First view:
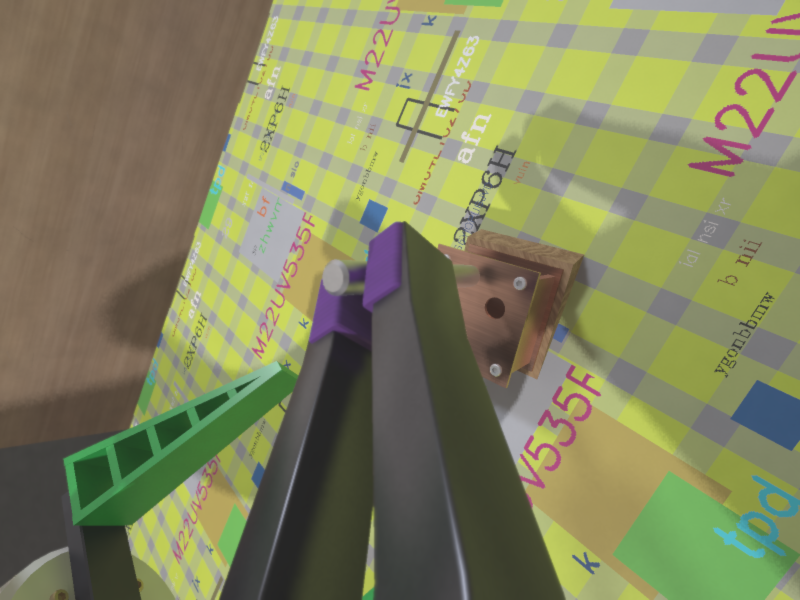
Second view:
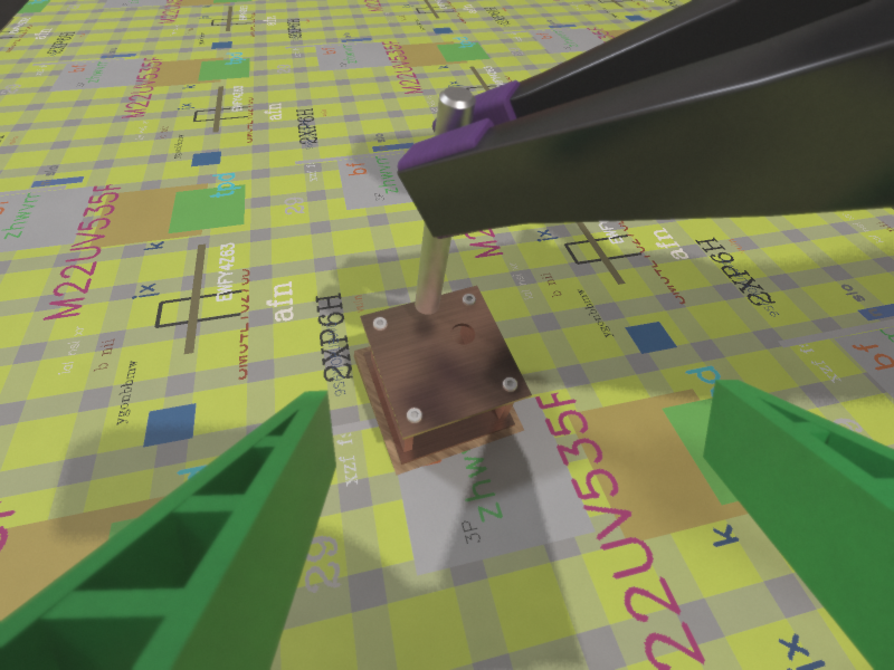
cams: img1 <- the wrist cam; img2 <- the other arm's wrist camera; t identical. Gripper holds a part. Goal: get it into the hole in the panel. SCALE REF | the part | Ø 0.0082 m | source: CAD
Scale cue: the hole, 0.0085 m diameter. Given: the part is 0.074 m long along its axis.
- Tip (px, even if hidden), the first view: (470, 275)
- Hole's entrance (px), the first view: (494, 308)
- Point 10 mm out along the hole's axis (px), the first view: (482, 311)
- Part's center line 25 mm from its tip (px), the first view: (438, 276)
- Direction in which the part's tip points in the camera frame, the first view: [0.57, -0.06, 0.82]
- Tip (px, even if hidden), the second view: (426, 306)
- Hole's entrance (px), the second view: (463, 333)
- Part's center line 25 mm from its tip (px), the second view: (434, 253)
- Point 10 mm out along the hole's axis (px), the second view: (466, 318)
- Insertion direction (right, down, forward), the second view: [-0.09, 0.51, 0.86]
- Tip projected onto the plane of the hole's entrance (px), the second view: (425, 317)
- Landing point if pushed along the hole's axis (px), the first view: (478, 274)
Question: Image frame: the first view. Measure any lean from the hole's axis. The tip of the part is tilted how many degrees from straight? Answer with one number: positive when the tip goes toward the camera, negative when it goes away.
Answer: -5.3°
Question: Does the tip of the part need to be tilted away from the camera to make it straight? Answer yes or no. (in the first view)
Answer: no
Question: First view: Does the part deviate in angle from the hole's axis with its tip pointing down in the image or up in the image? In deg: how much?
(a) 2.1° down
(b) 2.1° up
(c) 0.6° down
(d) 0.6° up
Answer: a
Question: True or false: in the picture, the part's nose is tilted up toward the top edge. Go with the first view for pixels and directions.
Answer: False
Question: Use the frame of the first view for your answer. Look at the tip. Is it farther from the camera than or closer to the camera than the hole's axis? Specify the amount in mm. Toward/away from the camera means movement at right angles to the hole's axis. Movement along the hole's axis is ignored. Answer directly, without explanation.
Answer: 3.9 mm farther
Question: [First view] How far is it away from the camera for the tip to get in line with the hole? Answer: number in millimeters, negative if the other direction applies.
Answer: -3.9
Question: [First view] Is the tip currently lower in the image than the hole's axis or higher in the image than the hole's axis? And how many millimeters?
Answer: 13.8 mm higher
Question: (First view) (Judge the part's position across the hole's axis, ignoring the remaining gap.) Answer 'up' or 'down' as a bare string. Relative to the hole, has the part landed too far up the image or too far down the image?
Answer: up
